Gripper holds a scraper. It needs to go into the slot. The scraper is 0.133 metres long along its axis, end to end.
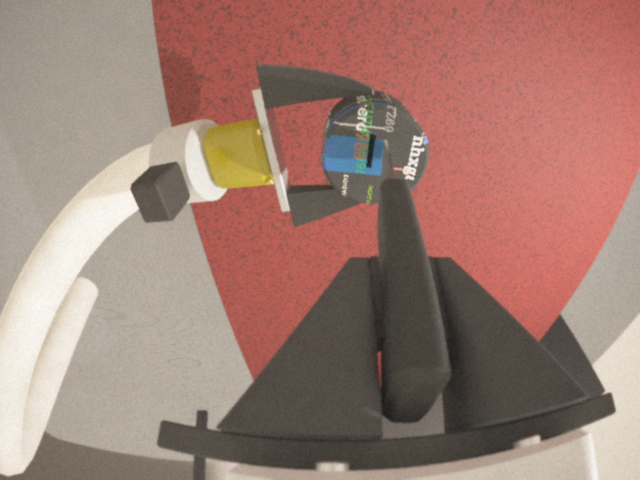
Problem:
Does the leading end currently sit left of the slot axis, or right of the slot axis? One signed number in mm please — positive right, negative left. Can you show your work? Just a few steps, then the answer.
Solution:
Leading end at (383, 151), slot at (370, 151)
Gap along the axis ≈ 0.4 mm
Pushed straight in, it lands at (383, 150)
Its miss has a component of 12.3 px right
Scale that way ≈ 1.89 px/mm
Offset = 12.3 / 1.89 = 6.5 mm
Answer: 6.5
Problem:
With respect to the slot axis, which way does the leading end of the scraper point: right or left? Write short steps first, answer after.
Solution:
Leading end at (383, 151)
50 mm back along its center line: (390, 193)
If it were straight, that would be at (398, 198)
The difference has a component of 6.0 px left
At about 2.57 px/mm, that's 6.0 / 2.57 = 2.3 mm
Its rear end leans asin(2.3 / 50) = 3° that way, so its leading end points right
Answer: right
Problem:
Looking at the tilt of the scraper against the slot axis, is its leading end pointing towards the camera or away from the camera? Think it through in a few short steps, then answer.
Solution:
Leading end at (383, 151)
50 mm back along its center line: (390, 193)
If it were straight, that would be at (398, 198)
The difference has a component of 6.3 px towards the camera
At about 2.22 px/mm, that's 6.3 / 2.22 = 2.8 mm
Its rear end leans asin(2.8 / 50) = 3° that way, so its leading end points away from the camera
Answer: away
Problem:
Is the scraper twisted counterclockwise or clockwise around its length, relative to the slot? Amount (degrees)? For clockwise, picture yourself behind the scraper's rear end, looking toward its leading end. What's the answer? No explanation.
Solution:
counterclockwise, 4°
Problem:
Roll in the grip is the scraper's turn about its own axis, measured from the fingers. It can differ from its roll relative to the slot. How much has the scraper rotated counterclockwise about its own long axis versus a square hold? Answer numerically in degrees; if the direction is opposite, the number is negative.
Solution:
0
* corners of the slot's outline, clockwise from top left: (370, 133), (376, 134), (371, 168), (365, 167)
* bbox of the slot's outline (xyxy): [365, 133, 376, 168]
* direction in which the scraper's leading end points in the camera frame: [0.12, -0.58, 0.81]
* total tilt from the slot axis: 4°
